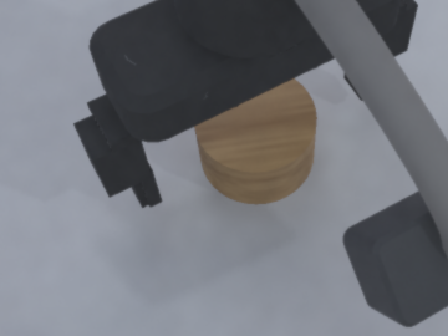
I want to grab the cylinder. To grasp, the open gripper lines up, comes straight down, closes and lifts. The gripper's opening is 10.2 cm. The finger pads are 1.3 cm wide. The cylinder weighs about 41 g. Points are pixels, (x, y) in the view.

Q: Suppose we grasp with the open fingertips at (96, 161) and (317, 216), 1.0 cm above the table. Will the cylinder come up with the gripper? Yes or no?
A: No
